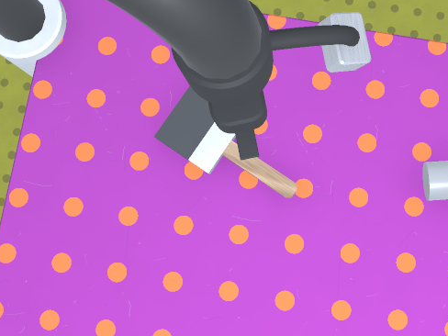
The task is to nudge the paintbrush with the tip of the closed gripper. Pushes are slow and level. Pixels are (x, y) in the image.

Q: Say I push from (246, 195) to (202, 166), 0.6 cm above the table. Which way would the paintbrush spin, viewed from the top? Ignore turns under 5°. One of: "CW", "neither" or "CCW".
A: CW
